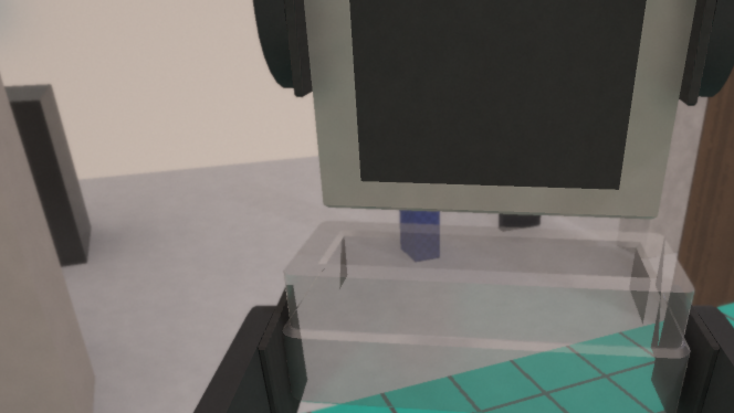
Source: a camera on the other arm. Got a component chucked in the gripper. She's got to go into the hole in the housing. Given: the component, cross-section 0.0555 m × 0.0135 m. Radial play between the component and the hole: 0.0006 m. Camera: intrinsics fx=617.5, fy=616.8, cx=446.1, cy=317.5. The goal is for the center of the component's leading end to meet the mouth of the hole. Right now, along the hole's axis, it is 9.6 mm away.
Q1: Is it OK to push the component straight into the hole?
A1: Yes. It's lined up and straight, so push it straight in.
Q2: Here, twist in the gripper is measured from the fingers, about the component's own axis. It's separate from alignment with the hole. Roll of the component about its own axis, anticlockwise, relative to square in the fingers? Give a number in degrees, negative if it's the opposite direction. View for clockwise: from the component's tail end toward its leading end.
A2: 0.0
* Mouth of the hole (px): (486, 252)
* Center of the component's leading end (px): (488, 201)
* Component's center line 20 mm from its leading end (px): (492, 81)
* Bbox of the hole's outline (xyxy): [324, 231, 651, 276]
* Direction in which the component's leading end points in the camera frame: [-0.01, 0.87, 0.48]
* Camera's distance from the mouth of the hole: 11.4 cm
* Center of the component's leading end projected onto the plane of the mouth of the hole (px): (486, 252)
